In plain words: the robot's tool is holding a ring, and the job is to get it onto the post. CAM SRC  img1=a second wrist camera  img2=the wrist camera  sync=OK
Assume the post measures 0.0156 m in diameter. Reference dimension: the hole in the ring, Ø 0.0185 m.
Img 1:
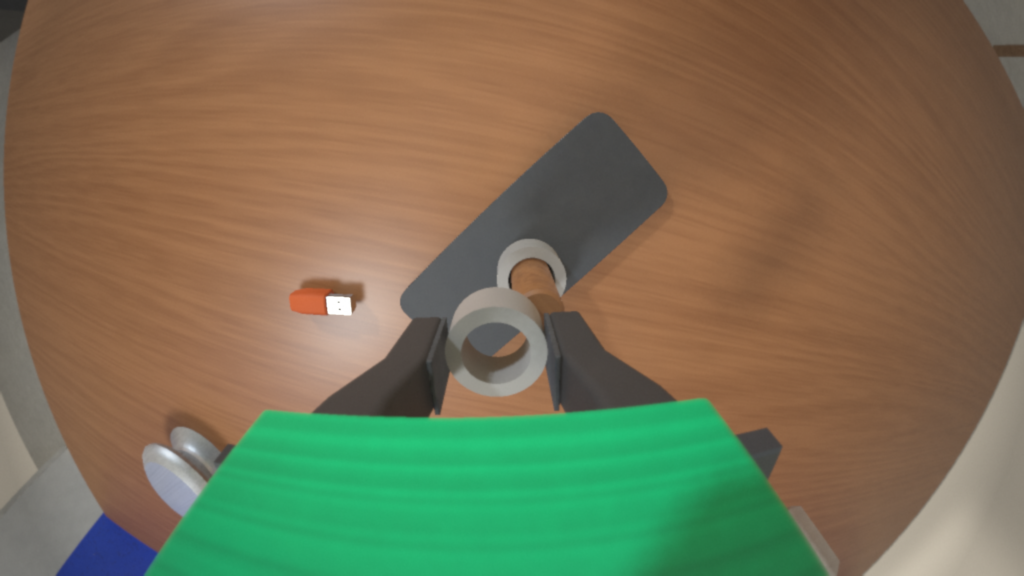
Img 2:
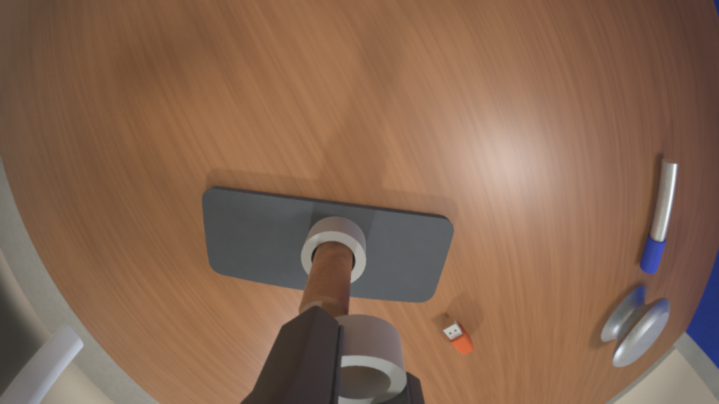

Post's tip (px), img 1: [539, 314]
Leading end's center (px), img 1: [496, 329]
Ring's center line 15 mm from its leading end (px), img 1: [496, 353]
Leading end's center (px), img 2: [357, 343]
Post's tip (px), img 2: [322, 317]
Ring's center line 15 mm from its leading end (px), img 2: [356, 382]
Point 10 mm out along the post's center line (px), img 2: [318, 340]
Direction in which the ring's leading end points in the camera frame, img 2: [0.02, -0.34, 0.94]
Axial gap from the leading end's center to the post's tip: 3.7 mm
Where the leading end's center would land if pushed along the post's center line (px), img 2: [358, 335]
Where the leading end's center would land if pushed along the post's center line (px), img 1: [497, 324]
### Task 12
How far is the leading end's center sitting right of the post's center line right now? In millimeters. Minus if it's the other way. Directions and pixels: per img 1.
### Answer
-13.3
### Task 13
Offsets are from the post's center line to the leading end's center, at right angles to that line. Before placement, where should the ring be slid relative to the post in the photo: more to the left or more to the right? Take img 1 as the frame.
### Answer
It should be slid more to the right.
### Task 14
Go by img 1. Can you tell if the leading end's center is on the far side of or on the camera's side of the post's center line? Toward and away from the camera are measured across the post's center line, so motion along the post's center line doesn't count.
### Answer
Far side
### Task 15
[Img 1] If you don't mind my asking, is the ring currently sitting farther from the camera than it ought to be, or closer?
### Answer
farther
